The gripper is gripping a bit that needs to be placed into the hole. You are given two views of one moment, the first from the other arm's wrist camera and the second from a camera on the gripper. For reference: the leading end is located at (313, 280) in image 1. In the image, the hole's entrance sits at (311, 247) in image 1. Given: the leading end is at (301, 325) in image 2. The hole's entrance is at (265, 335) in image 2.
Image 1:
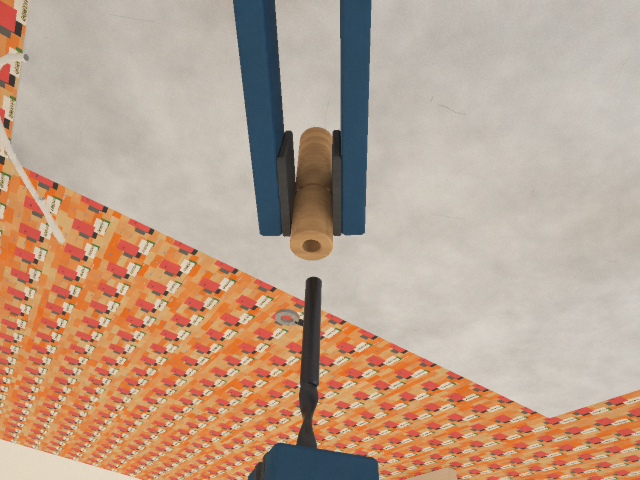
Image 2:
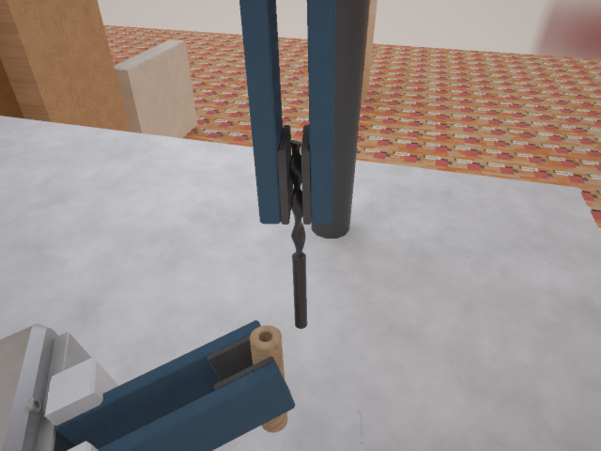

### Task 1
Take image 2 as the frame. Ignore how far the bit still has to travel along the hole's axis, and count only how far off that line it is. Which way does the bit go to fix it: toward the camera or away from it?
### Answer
Toward the camera, 3 mm.
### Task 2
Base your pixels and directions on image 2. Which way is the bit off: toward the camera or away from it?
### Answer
Away from the camera, 3 mm.
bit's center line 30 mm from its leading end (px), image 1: (308, 396)
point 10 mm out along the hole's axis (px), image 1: (309, 281)
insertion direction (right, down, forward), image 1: [0.02, -0.72, 0.70]
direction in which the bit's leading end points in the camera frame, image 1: [0.02, -0.72, 0.69]
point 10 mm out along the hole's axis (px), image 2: (263, 312)
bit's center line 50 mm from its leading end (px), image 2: (296, 184)
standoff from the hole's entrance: 0 mm
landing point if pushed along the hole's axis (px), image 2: (301, 325)
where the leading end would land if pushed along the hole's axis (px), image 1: (313, 280)
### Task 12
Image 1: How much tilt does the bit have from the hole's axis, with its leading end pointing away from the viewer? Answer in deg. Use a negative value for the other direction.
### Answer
0
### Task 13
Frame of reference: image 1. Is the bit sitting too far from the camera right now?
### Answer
Yes
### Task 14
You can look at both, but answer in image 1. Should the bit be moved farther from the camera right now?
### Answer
No
